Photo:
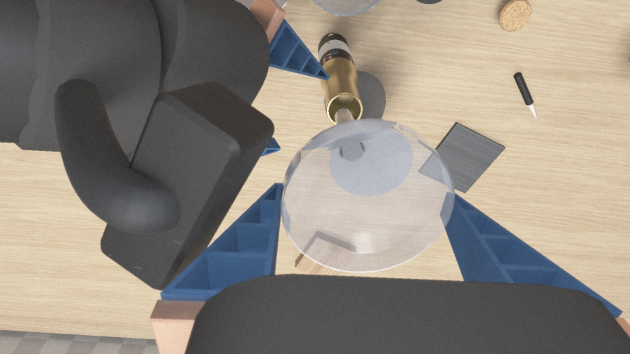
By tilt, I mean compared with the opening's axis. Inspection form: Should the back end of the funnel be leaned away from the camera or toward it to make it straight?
The back end should be leaned 2.6° away from the camera.
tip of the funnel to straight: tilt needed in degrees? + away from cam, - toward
-2.6°
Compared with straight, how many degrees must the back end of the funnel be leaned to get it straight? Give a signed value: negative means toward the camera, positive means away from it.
+2.6°
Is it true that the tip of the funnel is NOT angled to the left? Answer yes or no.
no
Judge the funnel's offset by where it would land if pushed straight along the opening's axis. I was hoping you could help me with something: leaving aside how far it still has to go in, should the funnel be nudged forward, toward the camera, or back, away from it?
back
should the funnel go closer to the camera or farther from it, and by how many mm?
farther from the camera, 3.1 mm
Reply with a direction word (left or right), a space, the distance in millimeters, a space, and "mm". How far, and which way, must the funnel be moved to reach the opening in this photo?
right 1.3 mm
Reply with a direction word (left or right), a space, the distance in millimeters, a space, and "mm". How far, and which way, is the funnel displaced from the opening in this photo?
left 1.3 mm
